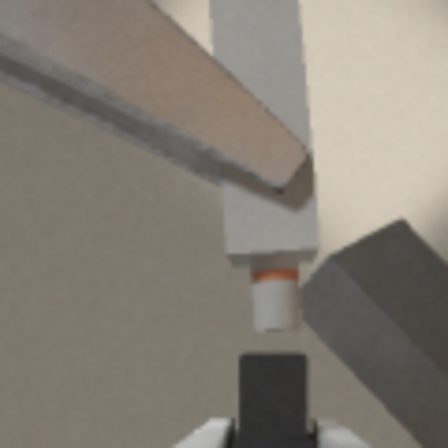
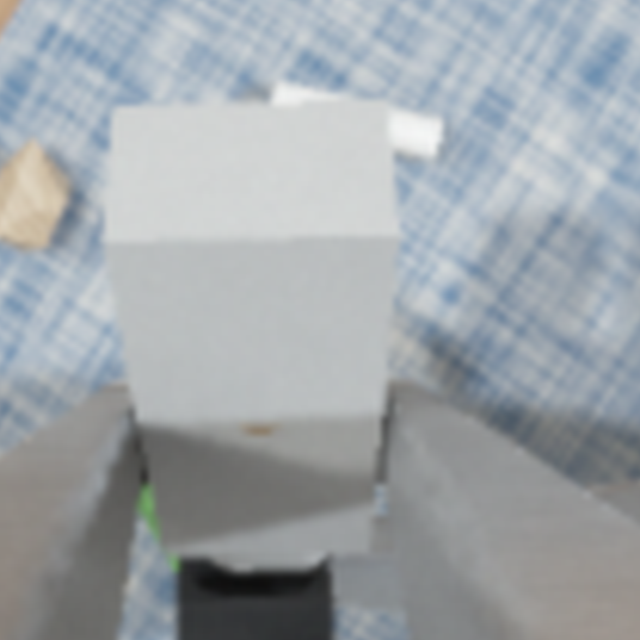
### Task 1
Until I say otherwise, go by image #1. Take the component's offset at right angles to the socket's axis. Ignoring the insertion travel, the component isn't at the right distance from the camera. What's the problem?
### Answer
It's too close to the camera.
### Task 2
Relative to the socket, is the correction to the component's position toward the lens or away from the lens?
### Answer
Away from the lens
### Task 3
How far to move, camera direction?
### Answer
2.0 mm away from the camera.
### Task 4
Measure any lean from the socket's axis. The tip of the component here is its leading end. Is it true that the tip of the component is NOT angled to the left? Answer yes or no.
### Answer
yes
